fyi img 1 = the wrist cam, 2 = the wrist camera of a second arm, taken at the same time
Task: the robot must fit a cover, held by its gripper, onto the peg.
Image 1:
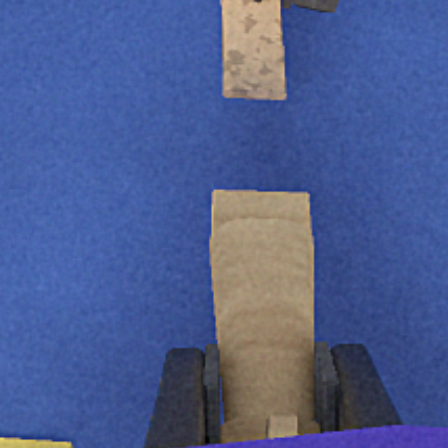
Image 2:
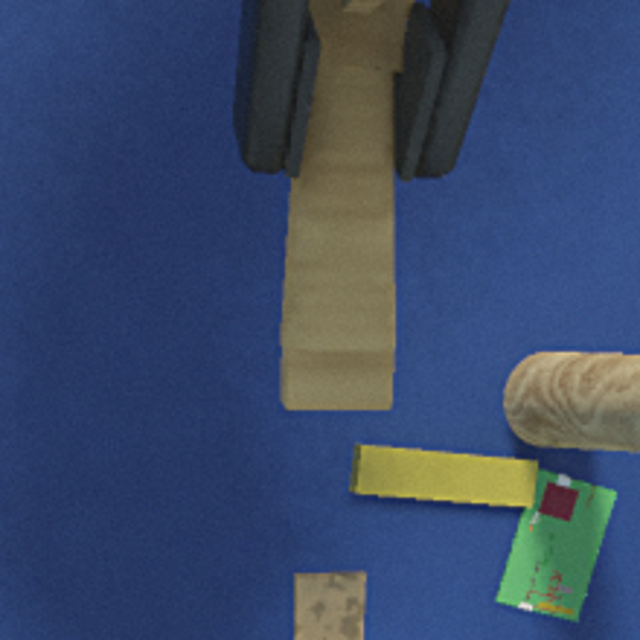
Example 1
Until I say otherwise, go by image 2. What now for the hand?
It's lined up and straight, so guide it straight on.
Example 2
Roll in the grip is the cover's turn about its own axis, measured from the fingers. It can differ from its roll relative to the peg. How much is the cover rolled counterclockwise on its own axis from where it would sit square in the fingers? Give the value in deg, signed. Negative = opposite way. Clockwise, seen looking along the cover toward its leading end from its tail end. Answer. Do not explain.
-4
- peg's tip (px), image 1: (254, 94)
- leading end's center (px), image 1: (259, 203)
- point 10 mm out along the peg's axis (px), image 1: (256, 137)
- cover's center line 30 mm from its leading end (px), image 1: (266, 363)
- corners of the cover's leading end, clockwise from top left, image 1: (213, 188), (308, 191), (304, 217), (211, 214)
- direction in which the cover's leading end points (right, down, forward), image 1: [-0.04, -0.78, 0.62]
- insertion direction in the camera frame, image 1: [-0.03, -0.78, 0.62]
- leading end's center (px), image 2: (335, 406)
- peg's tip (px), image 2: (330, 574)
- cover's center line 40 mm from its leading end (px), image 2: (345, 85)
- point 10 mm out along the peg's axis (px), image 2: (332, 507)
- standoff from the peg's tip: 24 mm
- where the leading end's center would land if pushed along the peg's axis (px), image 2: (330, 574)
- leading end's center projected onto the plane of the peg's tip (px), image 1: (254, 94)
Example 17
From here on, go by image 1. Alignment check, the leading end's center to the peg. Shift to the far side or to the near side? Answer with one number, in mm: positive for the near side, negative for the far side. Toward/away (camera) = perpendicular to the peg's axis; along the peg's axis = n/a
0
